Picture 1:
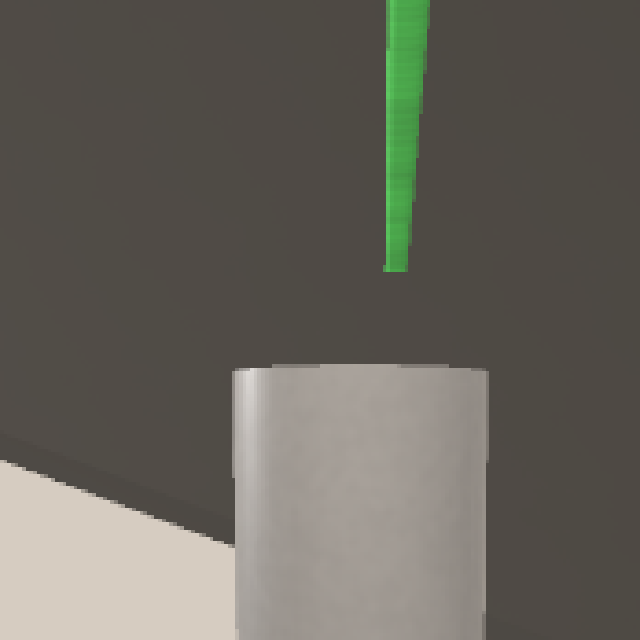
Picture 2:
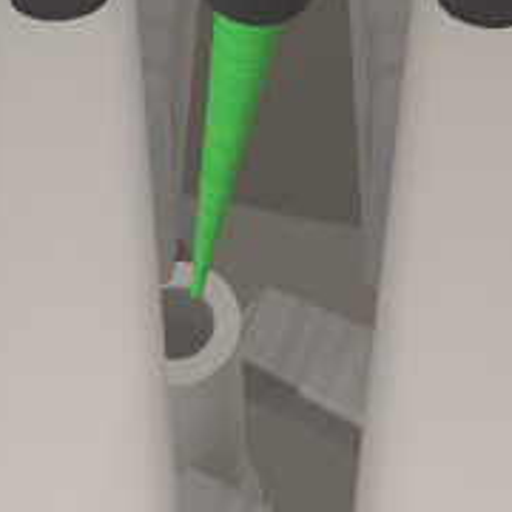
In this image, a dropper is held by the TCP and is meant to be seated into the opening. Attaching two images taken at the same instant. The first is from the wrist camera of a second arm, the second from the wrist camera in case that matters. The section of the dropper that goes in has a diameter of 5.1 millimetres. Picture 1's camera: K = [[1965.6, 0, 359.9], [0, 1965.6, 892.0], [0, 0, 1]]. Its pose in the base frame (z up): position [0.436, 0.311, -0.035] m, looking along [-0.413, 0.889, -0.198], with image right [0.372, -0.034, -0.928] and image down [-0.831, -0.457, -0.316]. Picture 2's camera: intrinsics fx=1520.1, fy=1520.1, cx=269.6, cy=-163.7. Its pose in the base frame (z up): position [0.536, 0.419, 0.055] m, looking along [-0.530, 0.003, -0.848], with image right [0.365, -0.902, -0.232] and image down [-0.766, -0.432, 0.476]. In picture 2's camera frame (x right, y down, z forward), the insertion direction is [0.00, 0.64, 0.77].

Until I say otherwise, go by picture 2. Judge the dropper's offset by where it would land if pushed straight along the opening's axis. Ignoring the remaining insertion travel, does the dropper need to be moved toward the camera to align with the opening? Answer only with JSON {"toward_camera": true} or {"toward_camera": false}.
{"toward_camera": true}

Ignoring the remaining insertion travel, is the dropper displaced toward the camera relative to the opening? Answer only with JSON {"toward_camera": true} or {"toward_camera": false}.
{"toward_camera": false}

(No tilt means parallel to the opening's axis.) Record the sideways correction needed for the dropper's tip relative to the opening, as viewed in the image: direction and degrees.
Right, 7°
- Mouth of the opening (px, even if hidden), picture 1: [360, 373]
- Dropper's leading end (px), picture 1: [395, 272]
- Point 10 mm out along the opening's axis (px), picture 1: [360, 156]
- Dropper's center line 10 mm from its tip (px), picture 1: [406, 43]
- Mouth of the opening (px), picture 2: [177, 322]
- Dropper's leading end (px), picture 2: [196, 293]
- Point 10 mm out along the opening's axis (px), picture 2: [171, 279]
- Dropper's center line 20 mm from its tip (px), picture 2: [214, 198]
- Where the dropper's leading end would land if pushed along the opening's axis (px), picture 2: [197, 312]
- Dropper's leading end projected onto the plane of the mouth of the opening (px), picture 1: [395, 371]
